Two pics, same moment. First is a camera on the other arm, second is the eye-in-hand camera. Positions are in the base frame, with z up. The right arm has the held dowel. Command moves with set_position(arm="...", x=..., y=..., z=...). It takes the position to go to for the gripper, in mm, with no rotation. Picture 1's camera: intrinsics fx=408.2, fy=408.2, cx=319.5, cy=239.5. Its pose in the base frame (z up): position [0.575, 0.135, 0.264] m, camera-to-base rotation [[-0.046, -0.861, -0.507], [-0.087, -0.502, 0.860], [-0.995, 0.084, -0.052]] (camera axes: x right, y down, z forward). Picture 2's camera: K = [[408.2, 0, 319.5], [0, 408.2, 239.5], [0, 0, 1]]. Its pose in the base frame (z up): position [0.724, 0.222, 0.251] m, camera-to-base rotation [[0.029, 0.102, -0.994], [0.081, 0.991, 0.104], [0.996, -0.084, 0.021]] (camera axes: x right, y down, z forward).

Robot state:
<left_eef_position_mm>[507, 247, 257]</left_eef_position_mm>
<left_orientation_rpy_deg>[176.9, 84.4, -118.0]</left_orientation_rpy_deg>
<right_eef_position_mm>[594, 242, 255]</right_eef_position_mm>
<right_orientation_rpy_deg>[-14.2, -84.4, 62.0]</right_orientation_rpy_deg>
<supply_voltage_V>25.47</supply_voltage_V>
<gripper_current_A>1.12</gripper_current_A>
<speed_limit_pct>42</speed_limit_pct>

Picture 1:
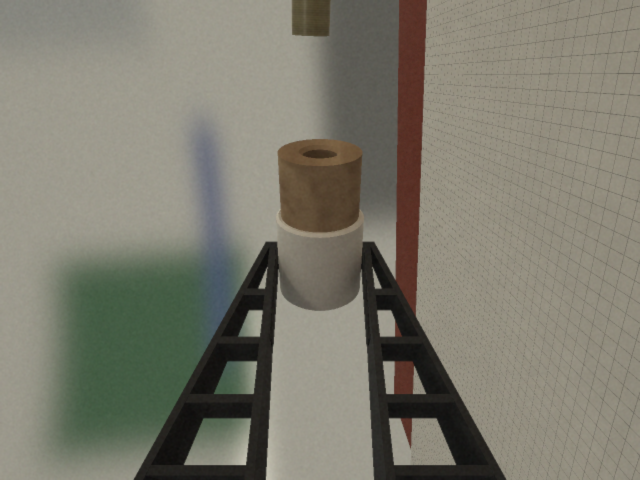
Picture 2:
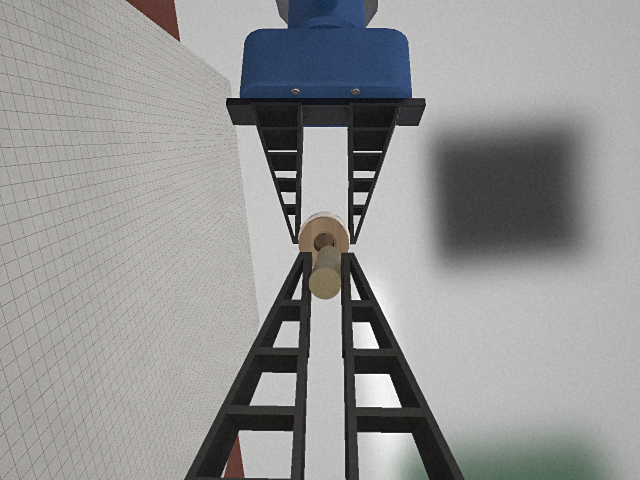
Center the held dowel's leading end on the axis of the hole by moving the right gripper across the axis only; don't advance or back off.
set_position(arm="right", x=594, y=240, z=253)
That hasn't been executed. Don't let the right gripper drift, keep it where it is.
set_position(arm="right", x=594, y=242, z=255)
